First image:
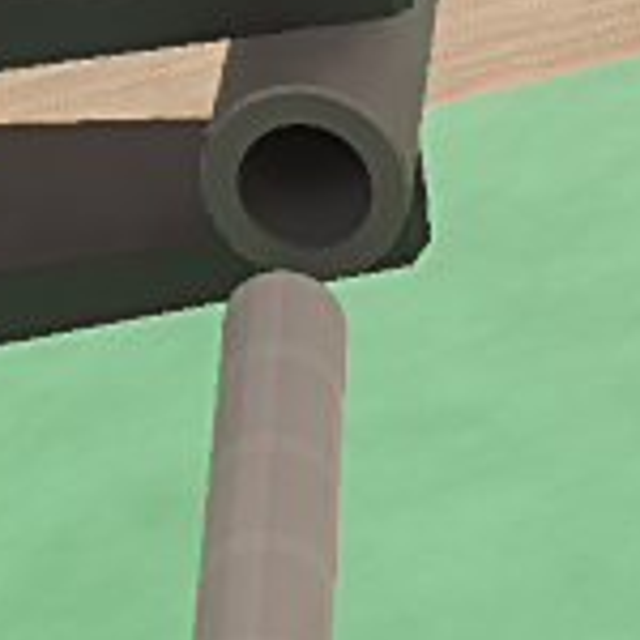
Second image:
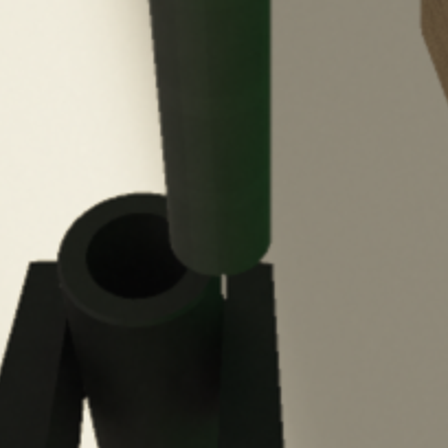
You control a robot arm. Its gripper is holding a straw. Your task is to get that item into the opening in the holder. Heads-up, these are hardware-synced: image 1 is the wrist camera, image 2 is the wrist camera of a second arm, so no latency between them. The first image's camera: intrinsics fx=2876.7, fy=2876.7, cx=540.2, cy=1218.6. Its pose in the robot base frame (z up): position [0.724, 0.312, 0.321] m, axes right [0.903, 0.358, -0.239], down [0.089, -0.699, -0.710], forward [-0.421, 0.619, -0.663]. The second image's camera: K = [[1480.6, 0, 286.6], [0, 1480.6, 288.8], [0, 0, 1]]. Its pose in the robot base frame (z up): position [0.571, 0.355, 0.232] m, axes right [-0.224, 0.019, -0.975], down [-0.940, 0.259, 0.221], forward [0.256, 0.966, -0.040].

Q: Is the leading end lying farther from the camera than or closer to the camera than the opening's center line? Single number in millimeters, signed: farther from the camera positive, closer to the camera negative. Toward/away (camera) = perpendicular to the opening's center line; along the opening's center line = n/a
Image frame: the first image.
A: 8.1
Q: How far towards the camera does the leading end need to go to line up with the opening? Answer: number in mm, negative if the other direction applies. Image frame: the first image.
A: 8.1
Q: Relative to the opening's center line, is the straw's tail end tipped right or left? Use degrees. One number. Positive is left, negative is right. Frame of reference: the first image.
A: -3
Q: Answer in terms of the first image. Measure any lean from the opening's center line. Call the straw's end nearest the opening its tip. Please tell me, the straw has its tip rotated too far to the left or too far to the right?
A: Too far to the left.
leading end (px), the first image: [285, 327]
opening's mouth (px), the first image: [304, 188]
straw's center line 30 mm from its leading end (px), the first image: [267, 575]
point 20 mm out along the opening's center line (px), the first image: [276, 340]
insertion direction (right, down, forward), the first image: [0.04, -0.75, 0.66]
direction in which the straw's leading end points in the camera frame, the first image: [-0.02, -0.76, 0.65]
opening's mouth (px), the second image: [138, 255]
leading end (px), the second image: [220, 236]
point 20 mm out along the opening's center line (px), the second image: [118, 117]
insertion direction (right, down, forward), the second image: [0.00, 0.55, 0.83]
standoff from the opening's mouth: 5.5 mm
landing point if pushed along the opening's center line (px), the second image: [223, 270]
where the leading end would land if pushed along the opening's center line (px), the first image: [292, 287]
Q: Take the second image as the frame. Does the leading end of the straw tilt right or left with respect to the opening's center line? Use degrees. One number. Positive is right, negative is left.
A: -1
